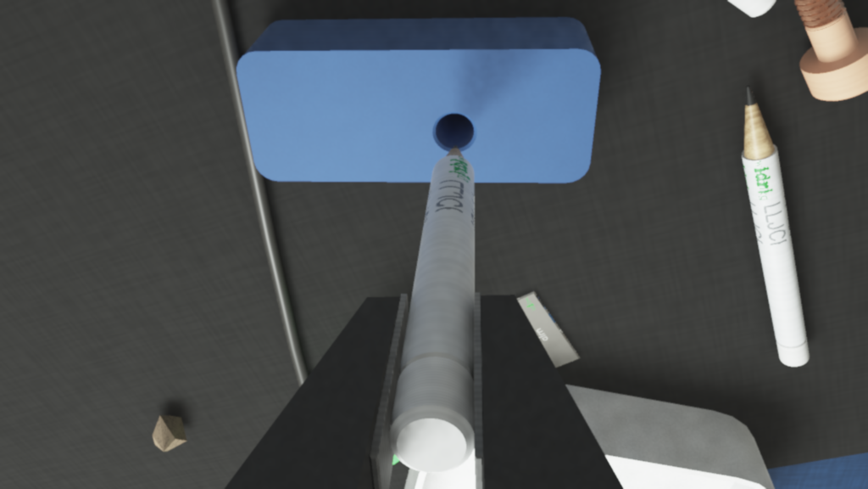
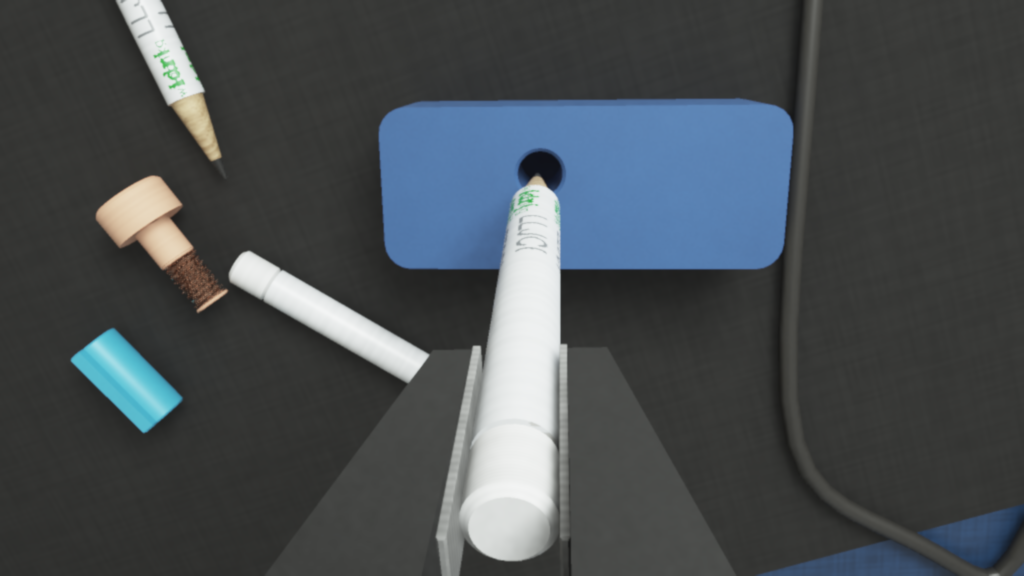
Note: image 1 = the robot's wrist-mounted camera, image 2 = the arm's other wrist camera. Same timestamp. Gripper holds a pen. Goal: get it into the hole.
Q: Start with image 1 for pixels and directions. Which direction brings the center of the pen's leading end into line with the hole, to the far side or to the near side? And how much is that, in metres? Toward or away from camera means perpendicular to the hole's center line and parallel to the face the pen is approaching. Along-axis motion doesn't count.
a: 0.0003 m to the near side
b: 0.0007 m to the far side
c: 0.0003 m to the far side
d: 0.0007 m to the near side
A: d

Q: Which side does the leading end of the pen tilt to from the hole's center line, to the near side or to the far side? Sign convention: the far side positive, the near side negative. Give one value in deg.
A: 9

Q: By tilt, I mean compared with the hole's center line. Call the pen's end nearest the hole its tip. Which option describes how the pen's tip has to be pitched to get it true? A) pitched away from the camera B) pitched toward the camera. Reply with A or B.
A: B

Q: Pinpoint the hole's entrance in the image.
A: (454, 132)

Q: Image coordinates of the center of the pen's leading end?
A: (455, 147)

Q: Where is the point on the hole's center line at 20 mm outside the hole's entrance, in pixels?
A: (451, 167)

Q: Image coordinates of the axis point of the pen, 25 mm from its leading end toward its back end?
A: (452, 179)

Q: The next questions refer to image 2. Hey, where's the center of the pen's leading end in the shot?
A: (537, 175)

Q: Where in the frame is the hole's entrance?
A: (540, 174)

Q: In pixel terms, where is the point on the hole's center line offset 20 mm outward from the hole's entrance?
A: (539, 187)

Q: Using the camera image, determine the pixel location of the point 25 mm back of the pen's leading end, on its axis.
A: (534, 214)

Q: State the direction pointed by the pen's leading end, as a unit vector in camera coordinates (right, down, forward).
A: [0.05, -0.43, 0.90]

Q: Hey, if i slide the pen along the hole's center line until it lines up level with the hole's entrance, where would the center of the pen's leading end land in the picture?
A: (537, 171)

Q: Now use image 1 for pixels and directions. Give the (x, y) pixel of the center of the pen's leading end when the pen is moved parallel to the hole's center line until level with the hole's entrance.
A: (456, 135)

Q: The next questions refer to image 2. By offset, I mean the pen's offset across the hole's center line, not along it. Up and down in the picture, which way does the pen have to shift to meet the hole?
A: Down

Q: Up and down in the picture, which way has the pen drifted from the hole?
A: Up
